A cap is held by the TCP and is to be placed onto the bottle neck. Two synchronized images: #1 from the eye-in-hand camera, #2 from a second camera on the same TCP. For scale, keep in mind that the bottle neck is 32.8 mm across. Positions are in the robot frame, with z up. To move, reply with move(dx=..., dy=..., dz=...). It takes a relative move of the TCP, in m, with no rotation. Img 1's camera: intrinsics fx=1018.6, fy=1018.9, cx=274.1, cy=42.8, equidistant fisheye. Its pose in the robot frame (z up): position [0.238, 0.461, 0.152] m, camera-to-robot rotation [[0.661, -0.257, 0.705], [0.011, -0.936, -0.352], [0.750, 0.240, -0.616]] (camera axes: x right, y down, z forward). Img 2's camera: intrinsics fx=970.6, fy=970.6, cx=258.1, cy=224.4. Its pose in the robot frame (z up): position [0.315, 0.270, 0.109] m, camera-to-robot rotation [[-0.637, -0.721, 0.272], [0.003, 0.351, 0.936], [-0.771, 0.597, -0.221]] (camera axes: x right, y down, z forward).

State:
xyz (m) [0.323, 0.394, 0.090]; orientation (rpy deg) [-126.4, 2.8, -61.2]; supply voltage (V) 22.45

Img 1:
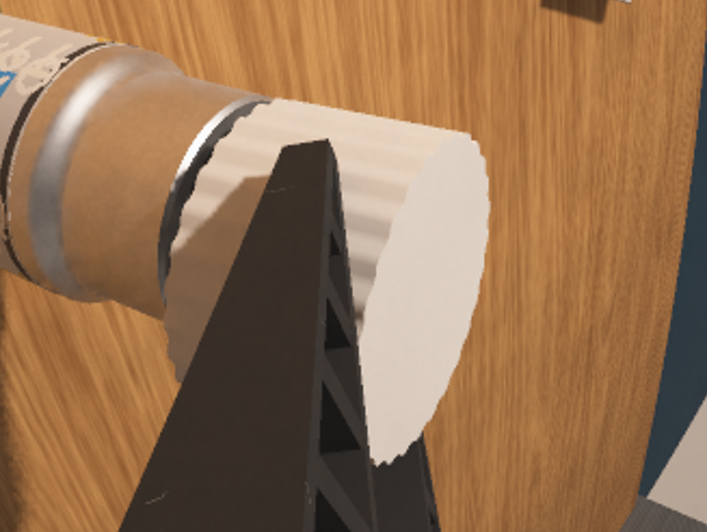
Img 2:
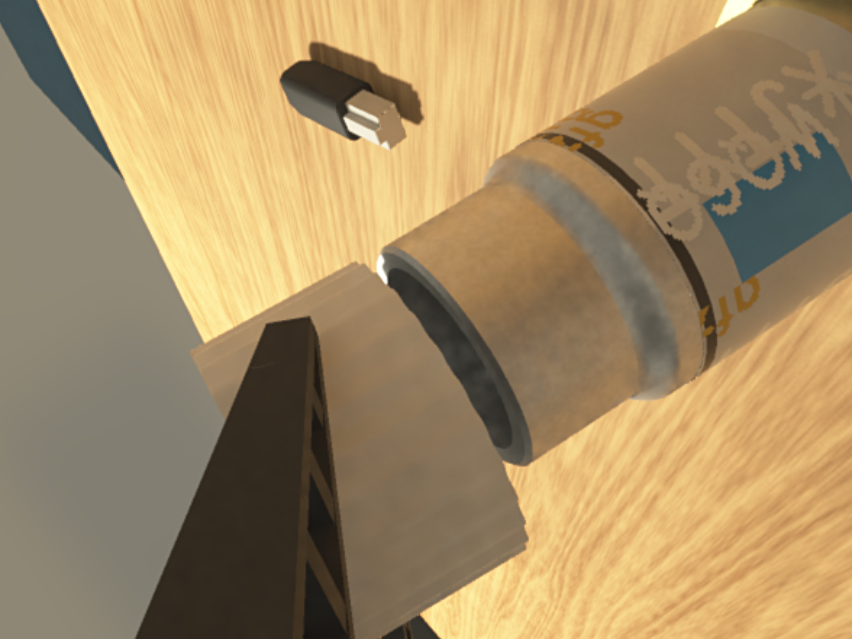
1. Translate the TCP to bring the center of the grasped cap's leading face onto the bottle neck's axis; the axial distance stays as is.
move(dx=0.004, dy=0.002, dz=-0.001)
